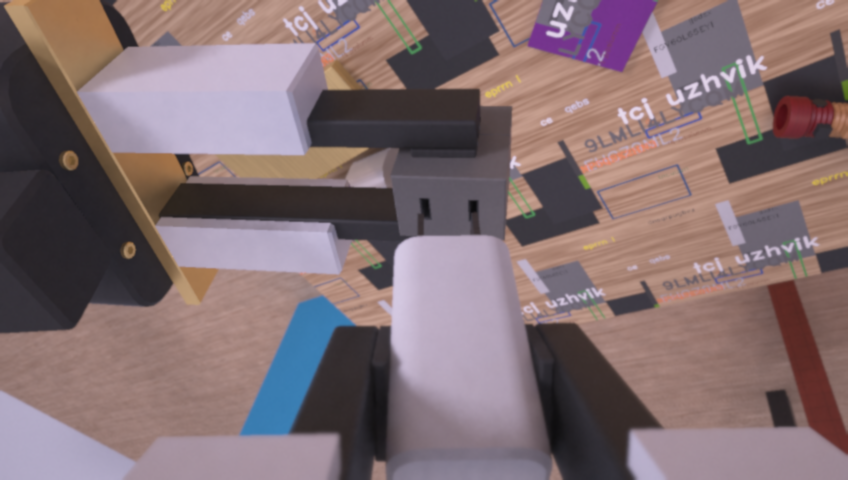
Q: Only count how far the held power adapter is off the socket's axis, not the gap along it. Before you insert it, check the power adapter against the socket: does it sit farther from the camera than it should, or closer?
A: Closer
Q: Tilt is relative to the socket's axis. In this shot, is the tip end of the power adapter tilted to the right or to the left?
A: It's tilted to the left.
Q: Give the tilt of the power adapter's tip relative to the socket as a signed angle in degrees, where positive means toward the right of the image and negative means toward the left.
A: -9°
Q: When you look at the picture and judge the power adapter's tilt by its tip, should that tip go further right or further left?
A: The tip should go further right.
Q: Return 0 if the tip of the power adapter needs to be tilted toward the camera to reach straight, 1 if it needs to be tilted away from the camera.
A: 0
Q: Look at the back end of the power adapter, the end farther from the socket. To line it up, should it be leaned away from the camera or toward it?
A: Away
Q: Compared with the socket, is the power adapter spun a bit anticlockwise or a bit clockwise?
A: clockwise
